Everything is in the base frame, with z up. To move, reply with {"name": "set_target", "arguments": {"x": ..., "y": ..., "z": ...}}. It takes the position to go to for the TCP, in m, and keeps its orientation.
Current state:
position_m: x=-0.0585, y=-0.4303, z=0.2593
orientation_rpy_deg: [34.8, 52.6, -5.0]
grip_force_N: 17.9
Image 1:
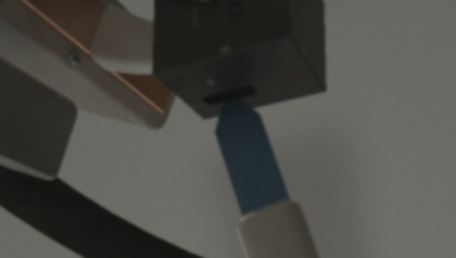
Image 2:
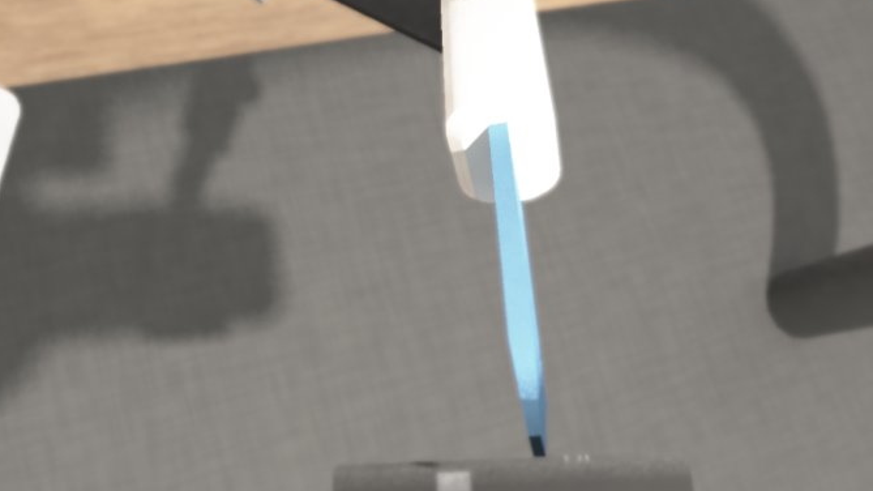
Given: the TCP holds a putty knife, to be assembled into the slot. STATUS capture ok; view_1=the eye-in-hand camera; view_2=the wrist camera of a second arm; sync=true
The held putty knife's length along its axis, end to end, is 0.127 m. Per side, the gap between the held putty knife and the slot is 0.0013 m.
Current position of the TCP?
x=-0.0585, y=-0.4303, z=0.2593
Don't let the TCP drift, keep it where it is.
{"name": "set_target", "arguments": {"x": -0.0585, "y": -0.4303, "z": 0.2593}}
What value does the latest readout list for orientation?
[34.8, 52.6, -5.0]
